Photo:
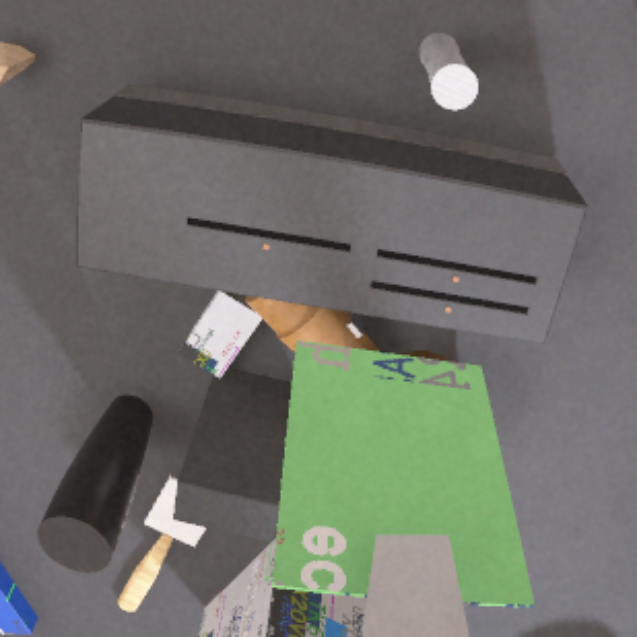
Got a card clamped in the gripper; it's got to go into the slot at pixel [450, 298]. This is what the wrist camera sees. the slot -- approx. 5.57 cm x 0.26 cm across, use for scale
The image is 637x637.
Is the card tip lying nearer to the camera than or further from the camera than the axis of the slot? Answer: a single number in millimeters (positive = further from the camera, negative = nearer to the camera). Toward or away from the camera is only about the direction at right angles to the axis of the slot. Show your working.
Tip at [390, 354], slot at [450, 298]
Gap along the axis ≈ 46.6 mm
Pushed straight in, it lands at [389, 283]
Its miss has a component of 20.9 px nearer to the camera
Scale that way ≈ 2.61 px/mm
Offset = 20.9 / 2.61 = 8.0 mm
So: -8.0
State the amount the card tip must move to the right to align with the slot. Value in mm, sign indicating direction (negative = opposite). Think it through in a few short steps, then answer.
Tip at [390, 354], slot at [450, 298]
Gap along the axis ≈ 46.6 mm
Pushed straight in, it lands at [389, 283]
Its miss has a component of 60.0 px to the left
Scale that way ≈ 2.92 px/mm
Offset = 60.0 / 2.92 = 20.5 mm
So: +20.5
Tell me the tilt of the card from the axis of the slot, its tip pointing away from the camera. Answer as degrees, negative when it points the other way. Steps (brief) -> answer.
If it were straight, the card would be seen about 31° from end-on
It's seen about 35° from end-on
Its rear end leans 35 - 31 = 4° further from the camera, so its tip points nearer to the camera
So: -4
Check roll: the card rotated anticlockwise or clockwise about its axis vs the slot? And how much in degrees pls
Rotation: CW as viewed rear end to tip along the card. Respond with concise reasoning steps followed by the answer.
Across its tip, its midline runs from [301, 341] to [476, 366]
Matched to the slot, that would run from [301, 342] to [476, 365]
So it's rolled about 0°
So: 0 degrees
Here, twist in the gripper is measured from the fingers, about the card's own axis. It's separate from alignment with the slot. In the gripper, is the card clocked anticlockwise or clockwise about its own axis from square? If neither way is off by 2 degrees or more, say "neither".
clockwise
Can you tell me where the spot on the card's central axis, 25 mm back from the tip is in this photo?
[394, 409]
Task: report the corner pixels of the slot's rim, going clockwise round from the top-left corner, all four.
[372, 281], [528, 307], [526, 314], [370, 288]
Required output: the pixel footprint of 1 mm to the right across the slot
2.9
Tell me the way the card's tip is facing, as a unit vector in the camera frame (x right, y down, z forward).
[-0.07, -0.51, 0.86]
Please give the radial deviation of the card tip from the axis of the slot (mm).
22.1
